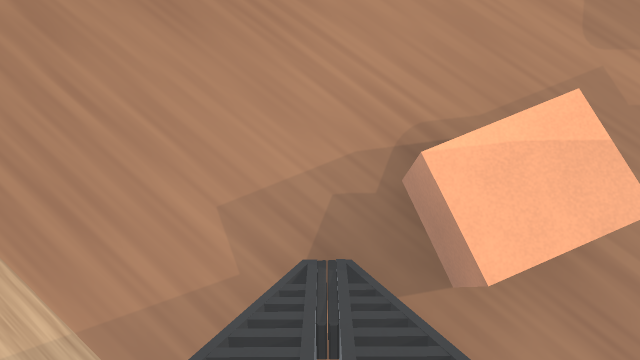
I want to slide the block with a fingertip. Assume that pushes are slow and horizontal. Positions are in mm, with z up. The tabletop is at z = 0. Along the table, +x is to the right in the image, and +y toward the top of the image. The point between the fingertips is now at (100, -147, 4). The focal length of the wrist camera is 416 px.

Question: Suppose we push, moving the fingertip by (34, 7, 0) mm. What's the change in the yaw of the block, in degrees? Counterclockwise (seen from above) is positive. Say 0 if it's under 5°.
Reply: 27

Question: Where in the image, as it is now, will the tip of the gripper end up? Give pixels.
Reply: (459, 247)
